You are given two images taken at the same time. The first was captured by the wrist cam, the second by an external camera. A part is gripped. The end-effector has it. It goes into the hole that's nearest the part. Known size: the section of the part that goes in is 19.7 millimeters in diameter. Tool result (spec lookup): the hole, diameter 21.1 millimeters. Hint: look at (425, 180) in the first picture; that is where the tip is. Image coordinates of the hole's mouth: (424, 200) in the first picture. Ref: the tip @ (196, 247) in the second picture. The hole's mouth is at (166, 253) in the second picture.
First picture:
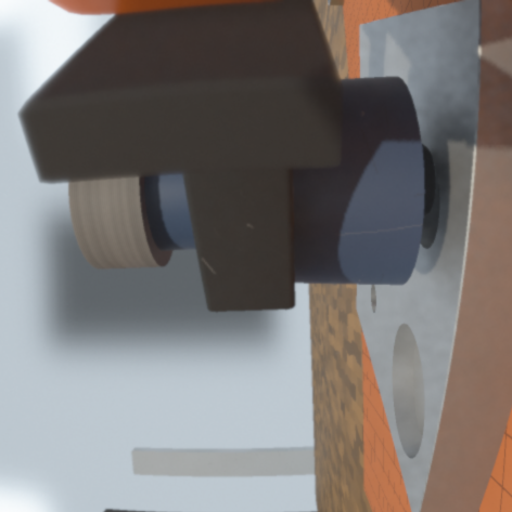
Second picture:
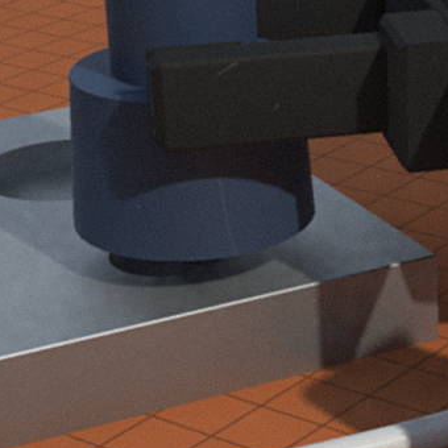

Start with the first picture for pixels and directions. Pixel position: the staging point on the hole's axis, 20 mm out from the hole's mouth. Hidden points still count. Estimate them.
(333, 202)

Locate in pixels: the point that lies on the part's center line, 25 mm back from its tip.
(305, 182)

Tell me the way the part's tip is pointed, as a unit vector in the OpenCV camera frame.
[1.00, -0.04, 0.01]

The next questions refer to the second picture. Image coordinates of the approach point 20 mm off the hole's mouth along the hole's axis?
(159, 147)

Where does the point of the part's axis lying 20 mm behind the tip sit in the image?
(189, 141)

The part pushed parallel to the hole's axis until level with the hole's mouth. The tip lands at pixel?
(197, 251)

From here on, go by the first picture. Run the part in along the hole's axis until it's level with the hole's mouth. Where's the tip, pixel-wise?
(428, 180)

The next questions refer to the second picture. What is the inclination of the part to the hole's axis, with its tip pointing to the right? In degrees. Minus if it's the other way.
0

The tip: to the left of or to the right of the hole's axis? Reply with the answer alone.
right
